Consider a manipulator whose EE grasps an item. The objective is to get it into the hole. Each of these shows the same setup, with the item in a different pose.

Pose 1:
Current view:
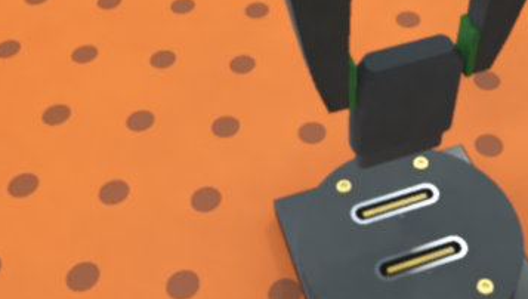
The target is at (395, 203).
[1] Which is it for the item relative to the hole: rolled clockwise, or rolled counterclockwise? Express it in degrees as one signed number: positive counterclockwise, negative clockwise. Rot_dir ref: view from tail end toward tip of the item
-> 0
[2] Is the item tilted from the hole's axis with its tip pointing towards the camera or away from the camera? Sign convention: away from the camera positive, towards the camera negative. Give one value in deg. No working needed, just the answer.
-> 3
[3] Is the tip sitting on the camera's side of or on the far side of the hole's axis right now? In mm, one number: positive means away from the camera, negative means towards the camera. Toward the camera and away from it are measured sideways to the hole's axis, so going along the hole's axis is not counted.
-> 0.1
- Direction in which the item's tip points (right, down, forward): [-0.01, 0.62, 0.79]

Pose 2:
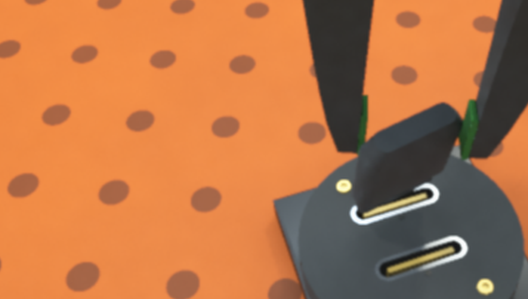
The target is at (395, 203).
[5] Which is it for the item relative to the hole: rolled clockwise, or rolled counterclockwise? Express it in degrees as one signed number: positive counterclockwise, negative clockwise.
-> 9
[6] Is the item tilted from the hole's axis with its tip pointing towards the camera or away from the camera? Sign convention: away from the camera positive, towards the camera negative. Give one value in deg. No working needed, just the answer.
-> 12
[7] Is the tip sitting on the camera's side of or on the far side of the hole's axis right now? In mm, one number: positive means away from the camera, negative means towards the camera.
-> -2.2
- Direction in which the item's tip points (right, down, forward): [-0.08, 0.48, 0.87]

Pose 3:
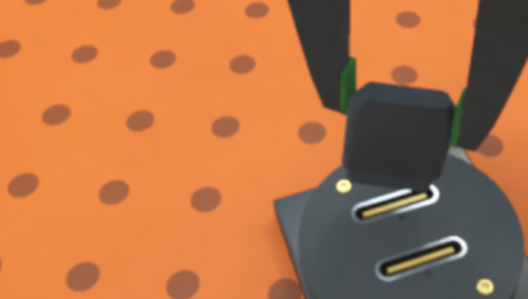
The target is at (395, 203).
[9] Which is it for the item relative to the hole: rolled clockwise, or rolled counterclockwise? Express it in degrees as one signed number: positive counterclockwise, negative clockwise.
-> -25
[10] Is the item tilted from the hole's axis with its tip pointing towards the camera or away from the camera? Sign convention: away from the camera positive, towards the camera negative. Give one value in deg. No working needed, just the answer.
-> 3
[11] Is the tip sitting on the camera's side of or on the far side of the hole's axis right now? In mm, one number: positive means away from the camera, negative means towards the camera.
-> 1.6
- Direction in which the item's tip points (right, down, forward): [-0.08, 0.61, 0.79]

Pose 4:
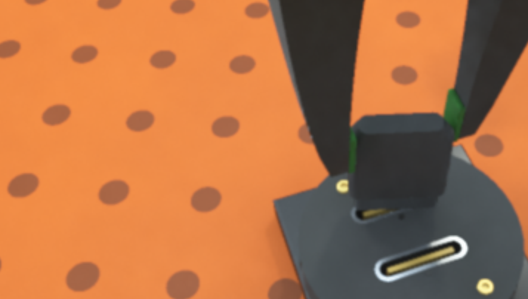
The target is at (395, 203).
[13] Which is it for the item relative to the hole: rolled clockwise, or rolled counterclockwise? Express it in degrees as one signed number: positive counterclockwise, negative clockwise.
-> -17
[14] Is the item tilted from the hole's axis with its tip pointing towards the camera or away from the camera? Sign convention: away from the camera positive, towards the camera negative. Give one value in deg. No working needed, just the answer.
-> 3
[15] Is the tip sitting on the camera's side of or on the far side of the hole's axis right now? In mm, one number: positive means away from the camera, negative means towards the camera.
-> 0.0
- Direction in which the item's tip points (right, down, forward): [0.01, 0.61, 0.79]

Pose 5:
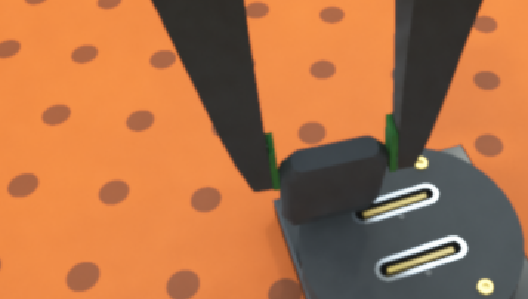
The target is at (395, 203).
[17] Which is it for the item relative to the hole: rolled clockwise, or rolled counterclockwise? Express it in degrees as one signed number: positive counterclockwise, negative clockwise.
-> -4
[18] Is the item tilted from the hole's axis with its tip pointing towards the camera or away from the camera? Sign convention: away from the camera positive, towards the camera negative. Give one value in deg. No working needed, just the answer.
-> 13
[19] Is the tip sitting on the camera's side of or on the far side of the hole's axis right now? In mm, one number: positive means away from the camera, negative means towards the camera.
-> -4.5
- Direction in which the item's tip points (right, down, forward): [-0.07, 0.47, 0.88]

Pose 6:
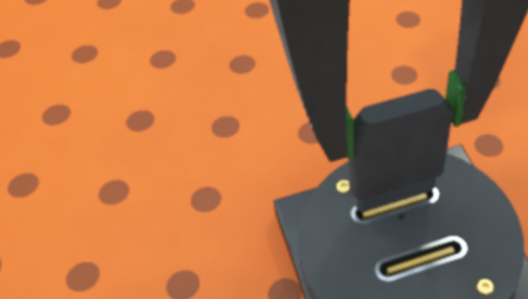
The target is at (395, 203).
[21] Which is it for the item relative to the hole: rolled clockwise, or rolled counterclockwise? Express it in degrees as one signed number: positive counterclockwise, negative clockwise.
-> 0
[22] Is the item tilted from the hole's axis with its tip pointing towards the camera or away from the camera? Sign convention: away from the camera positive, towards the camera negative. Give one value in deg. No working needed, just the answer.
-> 0
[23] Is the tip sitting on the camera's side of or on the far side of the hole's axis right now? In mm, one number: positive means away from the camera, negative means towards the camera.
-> 0.0
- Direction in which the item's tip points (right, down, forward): [0.00, 0.65, 0.76]

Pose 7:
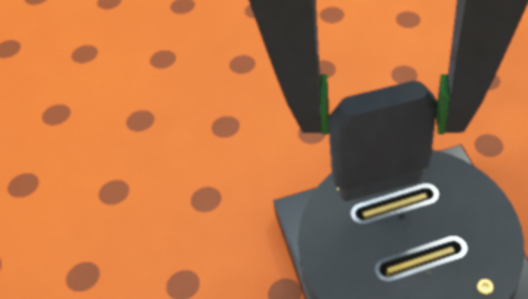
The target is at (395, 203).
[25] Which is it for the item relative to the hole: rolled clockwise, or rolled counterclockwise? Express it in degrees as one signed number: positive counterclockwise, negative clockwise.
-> -3
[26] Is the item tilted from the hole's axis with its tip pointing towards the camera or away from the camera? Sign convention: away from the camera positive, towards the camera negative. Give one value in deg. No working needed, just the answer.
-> 2
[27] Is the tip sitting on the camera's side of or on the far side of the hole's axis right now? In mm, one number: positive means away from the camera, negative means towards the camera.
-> -0.8
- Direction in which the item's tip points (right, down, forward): [0.01, 0.62, 0.78]

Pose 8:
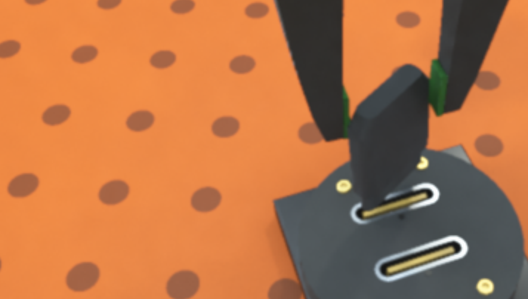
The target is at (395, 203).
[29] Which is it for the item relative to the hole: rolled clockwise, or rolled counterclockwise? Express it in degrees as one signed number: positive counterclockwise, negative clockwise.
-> 29
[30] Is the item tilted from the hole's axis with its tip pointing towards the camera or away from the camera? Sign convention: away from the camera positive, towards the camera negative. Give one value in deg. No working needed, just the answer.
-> 0
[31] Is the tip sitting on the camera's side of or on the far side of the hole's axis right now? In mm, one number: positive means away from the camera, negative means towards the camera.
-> 2.7
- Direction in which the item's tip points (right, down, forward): [0.05, 0.66, 0.75]
